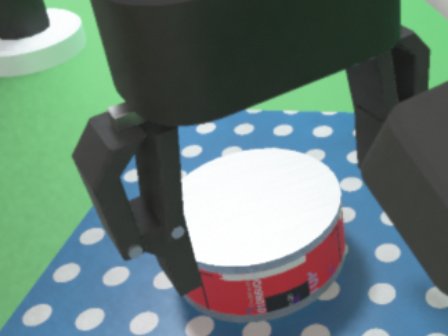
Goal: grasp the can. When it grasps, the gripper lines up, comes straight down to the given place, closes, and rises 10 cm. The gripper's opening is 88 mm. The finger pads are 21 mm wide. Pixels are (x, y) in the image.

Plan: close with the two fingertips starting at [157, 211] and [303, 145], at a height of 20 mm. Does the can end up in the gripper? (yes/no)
no
